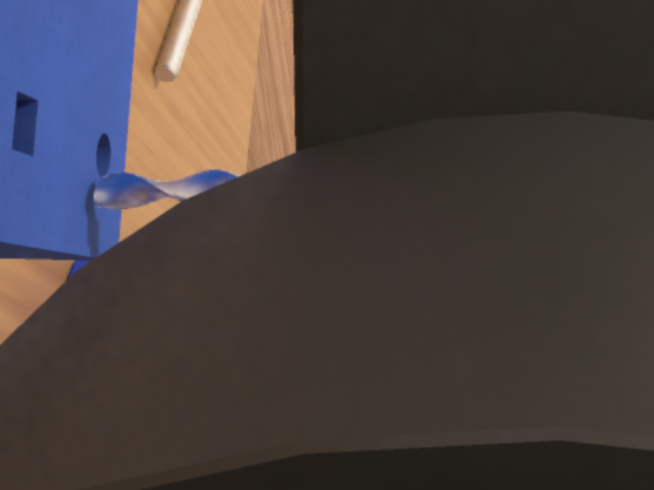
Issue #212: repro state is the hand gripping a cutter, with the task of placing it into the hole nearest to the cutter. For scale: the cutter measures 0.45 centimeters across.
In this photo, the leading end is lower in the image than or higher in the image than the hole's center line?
lower

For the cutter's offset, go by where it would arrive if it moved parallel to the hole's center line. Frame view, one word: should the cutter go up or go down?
up

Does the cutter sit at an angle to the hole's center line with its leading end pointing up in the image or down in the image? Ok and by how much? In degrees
down, 3 deg

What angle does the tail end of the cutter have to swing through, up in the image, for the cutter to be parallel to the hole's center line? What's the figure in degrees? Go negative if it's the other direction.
-3

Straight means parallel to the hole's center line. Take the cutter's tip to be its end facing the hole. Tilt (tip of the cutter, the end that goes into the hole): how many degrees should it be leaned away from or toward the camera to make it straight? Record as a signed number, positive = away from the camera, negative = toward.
-5°

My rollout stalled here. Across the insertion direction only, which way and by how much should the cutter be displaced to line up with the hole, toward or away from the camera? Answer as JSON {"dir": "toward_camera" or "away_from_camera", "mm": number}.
{"dir": "away_from_camera", "mm": 4.7}

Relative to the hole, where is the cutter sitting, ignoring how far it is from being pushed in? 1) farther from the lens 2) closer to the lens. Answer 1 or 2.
2

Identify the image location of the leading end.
[99, 191]

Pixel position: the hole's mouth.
[103, 155]

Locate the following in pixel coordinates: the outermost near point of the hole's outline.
[96, 154]

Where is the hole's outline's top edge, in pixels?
[104, 133]

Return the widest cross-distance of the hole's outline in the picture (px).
44 px

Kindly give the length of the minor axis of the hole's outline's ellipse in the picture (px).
14 px

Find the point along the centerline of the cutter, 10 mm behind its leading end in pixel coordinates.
[178, 188]

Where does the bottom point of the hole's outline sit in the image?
[102, 177]

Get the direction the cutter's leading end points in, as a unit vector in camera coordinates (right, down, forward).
[-1.00, 0.04, 0.08]

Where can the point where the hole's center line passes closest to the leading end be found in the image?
[113, 155]

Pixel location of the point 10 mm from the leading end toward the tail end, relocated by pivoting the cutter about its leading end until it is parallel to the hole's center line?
[181, 193]
